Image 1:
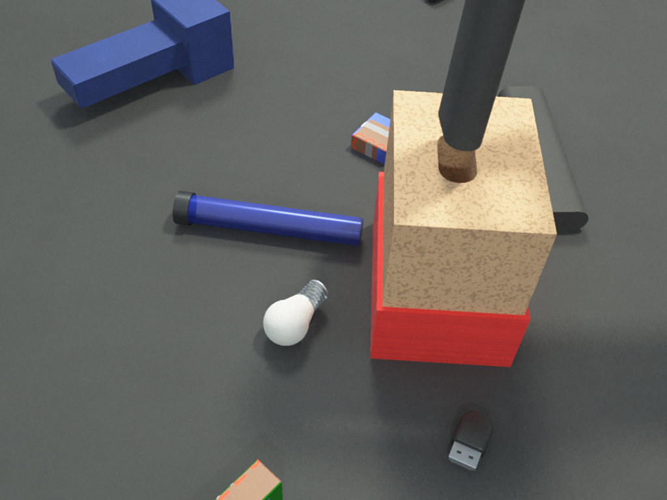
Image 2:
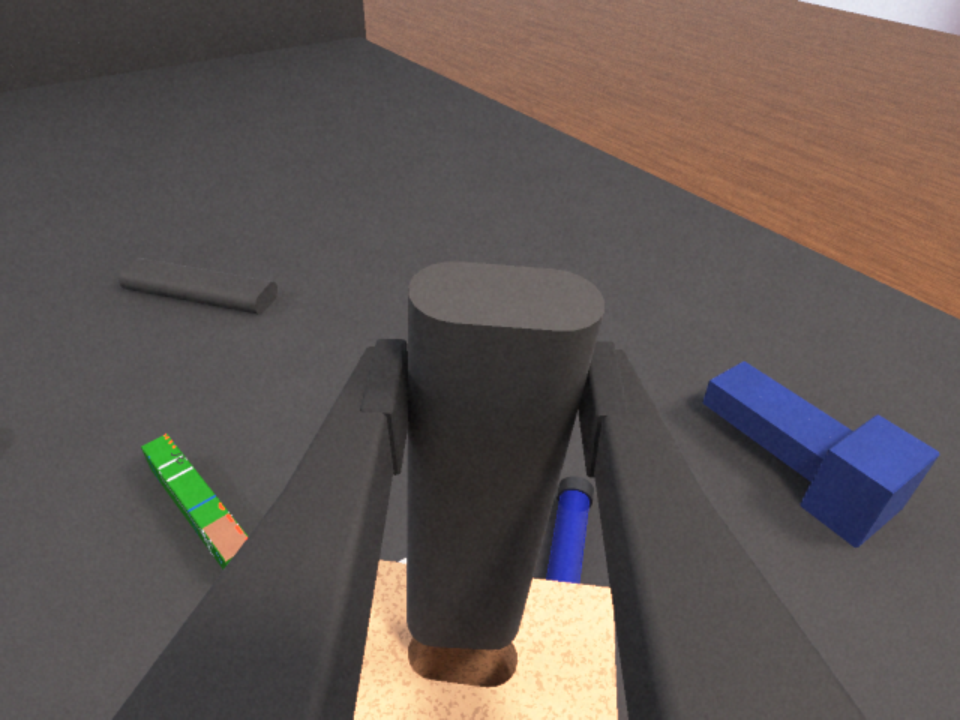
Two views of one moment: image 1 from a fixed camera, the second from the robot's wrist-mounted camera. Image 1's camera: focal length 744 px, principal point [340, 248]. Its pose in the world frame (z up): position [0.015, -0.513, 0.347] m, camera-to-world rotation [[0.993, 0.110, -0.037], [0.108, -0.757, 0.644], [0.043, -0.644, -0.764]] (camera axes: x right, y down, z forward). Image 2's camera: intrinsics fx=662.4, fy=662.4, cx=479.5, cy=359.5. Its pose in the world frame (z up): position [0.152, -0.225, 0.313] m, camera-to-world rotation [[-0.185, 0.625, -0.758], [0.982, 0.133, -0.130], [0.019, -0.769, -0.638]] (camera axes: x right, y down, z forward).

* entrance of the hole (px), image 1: [456, 157]
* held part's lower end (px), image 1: [459, 127]
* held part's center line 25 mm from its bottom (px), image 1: [472, 81]
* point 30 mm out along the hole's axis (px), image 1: [467, 107]
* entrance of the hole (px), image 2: [462, 654]
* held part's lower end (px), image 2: [463, 619]
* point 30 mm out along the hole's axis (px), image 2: [462, 604]
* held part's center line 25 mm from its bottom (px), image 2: [468, 578]
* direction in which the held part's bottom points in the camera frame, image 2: [-0.08, 0.72, 0.69]
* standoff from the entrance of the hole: 18.2 mm
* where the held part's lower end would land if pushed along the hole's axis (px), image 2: [463, 649]
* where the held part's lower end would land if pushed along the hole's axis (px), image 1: [453, 157]
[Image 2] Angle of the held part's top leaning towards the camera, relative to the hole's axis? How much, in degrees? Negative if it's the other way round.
+4
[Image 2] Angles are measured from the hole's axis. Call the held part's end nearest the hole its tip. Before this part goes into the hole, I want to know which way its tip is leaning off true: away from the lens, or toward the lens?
Away from the lens
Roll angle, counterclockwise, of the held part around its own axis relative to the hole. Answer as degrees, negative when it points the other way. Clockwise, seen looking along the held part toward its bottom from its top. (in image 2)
+6
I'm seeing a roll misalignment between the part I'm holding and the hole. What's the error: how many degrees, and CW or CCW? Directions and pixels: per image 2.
6° CCW
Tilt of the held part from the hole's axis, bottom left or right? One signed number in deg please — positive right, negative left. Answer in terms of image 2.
-3
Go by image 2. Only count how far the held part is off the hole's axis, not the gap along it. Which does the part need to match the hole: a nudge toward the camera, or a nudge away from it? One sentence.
It needs a nudge toward the camera.
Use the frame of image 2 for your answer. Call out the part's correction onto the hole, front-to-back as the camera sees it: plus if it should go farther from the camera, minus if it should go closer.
-1.8 mm
